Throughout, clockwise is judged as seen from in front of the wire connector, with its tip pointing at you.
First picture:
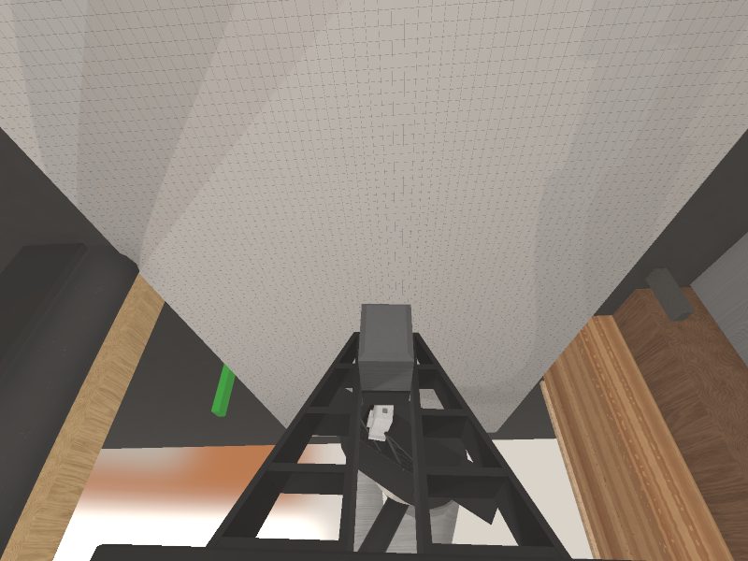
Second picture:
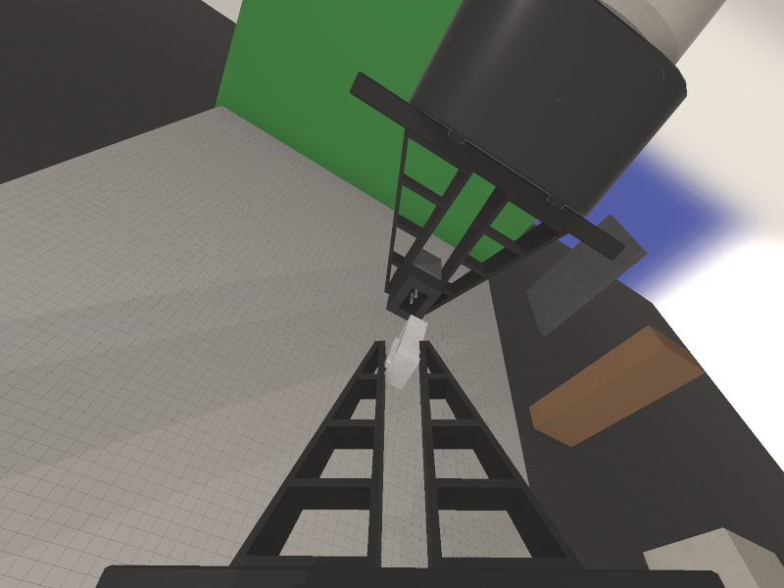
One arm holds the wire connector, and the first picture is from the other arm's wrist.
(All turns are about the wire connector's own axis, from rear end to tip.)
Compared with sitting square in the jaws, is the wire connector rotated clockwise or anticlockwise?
anticlockwise
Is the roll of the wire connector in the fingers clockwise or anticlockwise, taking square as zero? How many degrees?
26° anticlockwise
